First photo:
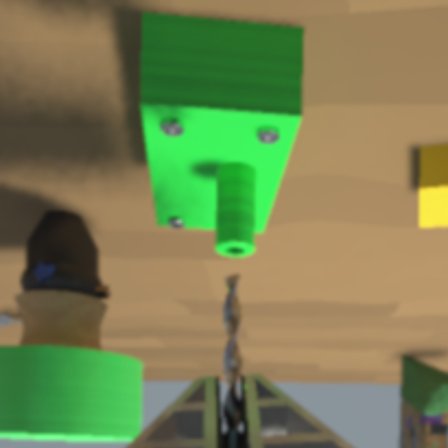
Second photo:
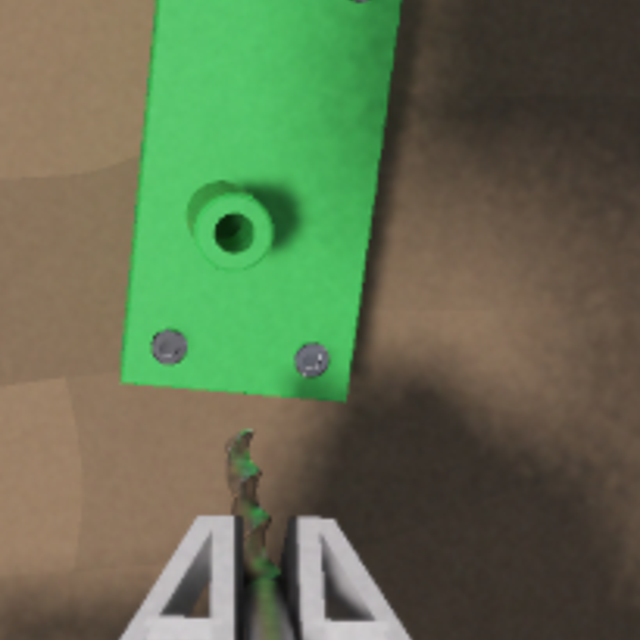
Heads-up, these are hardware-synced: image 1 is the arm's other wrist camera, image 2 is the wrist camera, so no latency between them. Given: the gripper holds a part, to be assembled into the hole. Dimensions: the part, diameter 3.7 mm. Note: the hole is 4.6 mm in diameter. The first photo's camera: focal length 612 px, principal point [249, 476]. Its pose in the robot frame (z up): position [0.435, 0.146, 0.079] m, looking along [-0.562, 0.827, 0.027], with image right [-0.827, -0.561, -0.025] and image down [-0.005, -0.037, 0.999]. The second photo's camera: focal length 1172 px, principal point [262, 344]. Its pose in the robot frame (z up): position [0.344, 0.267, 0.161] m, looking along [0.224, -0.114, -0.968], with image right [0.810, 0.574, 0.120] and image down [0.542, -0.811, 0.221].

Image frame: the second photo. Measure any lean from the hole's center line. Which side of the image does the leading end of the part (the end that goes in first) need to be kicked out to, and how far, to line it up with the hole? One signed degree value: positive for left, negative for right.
1.9°
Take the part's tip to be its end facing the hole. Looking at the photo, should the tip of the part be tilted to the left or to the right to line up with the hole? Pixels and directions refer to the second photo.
To the left.
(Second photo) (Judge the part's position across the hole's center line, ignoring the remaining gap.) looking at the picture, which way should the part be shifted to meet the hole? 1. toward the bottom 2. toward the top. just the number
2
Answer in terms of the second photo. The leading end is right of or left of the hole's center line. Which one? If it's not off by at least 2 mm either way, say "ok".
ok
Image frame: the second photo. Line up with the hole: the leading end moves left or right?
Right
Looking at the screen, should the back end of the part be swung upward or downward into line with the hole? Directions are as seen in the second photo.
upward
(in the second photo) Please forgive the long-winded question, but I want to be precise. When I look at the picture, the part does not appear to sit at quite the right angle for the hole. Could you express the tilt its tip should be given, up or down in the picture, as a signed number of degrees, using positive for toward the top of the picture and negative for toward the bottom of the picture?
-8.0°
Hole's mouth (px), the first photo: [234, 250]
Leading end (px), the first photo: [232, 277]
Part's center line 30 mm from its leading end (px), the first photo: [233, 435]
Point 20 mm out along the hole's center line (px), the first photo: [232, 342]
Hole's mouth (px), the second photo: [234, 233]
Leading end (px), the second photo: [239, 440]
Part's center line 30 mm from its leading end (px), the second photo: [264, 602]
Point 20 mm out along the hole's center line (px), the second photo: [255, 261]
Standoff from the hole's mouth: 11.6 mm
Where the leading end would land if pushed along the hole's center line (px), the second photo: [228, 409]
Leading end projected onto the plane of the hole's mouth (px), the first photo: [234, 213]
